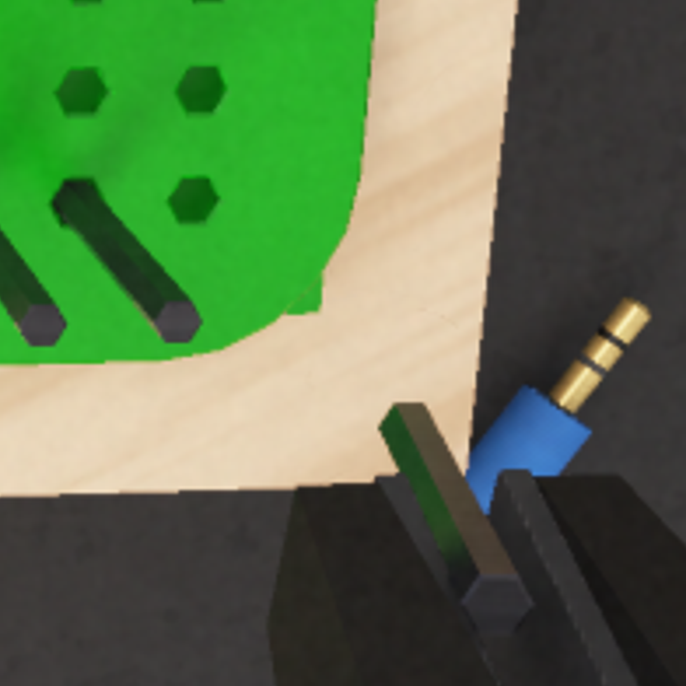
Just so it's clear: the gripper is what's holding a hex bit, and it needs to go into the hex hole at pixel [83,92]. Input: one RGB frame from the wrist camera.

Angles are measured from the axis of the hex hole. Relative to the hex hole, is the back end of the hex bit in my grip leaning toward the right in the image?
No
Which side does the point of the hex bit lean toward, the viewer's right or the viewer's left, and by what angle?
The viewer's right, 12°
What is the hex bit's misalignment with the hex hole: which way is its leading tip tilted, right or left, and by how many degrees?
Right, 12 degrees
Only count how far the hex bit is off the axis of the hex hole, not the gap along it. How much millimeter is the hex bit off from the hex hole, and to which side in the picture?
5 mm to the right
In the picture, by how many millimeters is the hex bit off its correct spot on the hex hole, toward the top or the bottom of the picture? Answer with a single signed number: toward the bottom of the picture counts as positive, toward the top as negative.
+6 mm
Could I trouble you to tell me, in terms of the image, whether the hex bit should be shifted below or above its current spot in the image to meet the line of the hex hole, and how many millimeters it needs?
Above, 6 mm
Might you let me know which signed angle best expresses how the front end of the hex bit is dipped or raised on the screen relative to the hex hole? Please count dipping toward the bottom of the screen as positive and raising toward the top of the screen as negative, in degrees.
+6°
